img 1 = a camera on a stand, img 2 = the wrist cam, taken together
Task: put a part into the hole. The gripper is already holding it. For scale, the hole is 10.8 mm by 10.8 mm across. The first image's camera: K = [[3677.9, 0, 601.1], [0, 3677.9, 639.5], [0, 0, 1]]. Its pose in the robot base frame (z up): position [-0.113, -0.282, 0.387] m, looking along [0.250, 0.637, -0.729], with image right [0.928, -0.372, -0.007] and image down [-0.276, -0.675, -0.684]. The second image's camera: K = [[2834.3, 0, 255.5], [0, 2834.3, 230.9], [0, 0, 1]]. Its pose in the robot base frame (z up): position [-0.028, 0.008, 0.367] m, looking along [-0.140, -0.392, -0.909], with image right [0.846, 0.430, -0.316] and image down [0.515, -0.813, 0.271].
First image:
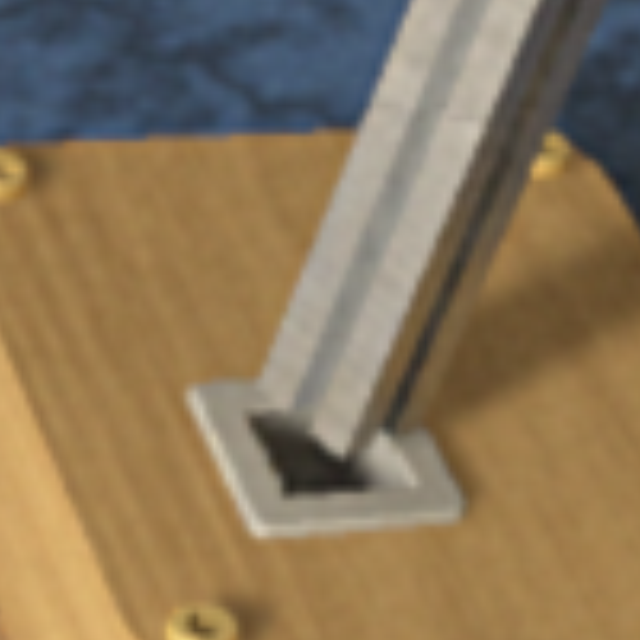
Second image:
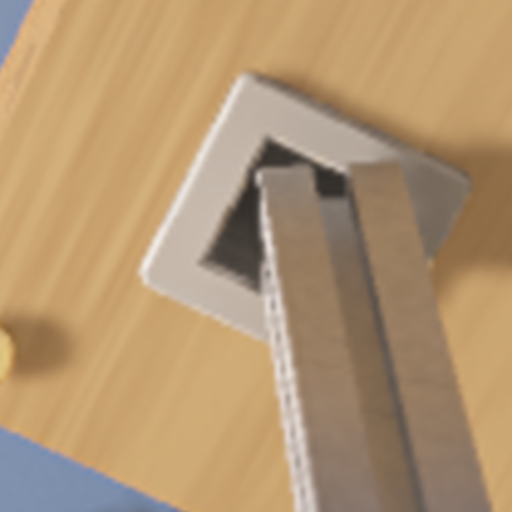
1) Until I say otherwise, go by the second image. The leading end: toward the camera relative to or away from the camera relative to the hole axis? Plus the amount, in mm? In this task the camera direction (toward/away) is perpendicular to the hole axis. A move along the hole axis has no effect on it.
2 mm toward

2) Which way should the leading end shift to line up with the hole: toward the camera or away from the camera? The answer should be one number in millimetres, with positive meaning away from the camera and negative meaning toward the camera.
2

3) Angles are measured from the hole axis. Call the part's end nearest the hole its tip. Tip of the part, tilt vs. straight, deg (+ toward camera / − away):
2°

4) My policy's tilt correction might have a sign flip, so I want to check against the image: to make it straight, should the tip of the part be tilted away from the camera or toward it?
The tip should be tilted away from the camera.

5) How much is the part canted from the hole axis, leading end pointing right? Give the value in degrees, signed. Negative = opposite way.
-10

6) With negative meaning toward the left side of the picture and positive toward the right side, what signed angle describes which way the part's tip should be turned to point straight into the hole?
+10°

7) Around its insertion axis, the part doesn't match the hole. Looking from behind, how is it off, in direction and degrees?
Counter-clockwise by 27°

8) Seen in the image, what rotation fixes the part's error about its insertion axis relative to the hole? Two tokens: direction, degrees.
clockwise 27
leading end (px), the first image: (338, 408)
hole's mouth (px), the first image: (328, 445)
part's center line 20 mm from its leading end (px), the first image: (421, 211)
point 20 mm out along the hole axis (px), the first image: (374, 250)
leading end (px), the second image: (330, 226)
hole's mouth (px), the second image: (303, 233)
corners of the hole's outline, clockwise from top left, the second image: (269, 140), (403, 205), (337, 325), (205, 262)
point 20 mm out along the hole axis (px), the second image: (280, 352)
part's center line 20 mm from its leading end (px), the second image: (358, 362)
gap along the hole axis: 2 mm
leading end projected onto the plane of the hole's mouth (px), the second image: (332, 216)
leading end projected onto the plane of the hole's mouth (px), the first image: (333, 427)
